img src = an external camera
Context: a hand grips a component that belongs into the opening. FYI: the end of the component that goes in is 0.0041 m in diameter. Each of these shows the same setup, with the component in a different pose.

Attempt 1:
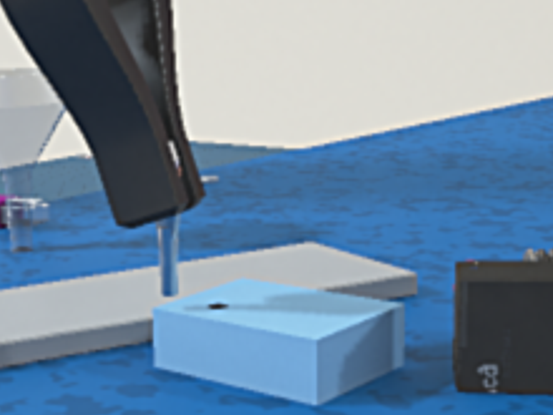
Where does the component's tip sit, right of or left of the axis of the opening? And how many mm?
Left, 11 mm

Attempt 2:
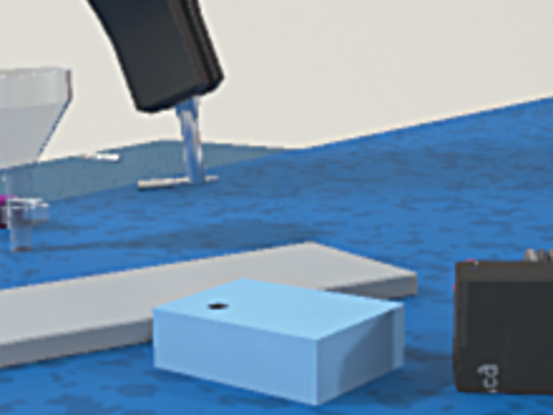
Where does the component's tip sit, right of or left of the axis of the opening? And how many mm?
Left, 4 mm

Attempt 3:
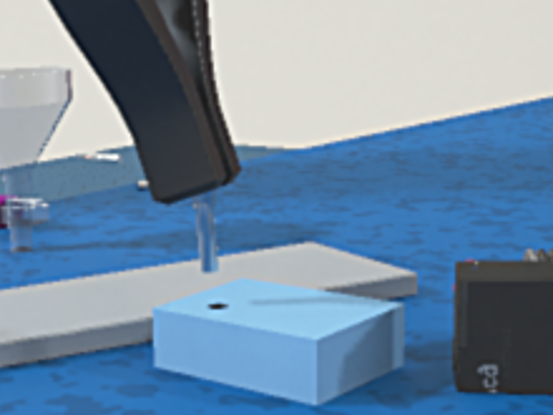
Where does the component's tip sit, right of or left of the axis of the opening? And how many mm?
Left, 2 mm

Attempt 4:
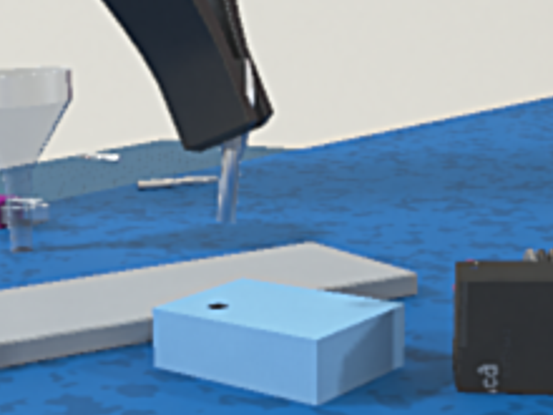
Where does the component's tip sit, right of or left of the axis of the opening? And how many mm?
Right, 2 mm

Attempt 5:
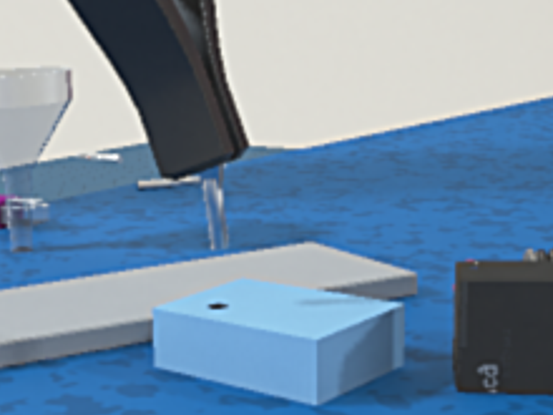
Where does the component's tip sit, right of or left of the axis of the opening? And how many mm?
Right, 1 mm

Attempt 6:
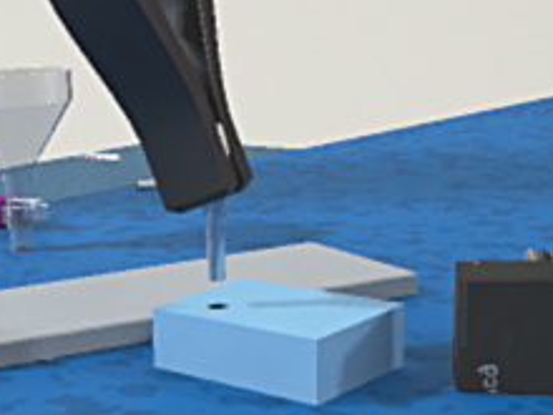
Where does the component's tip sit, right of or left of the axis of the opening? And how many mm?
0 mm

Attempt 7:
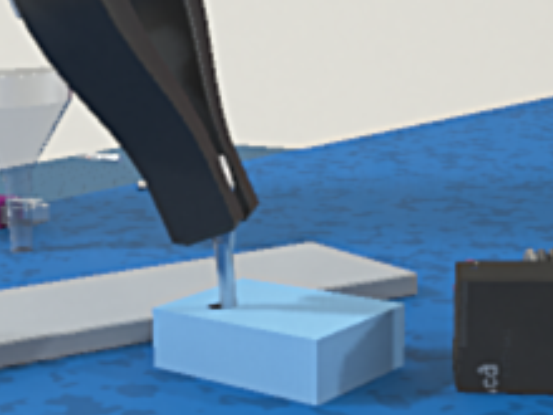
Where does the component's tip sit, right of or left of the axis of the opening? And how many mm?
Right, 3 mm
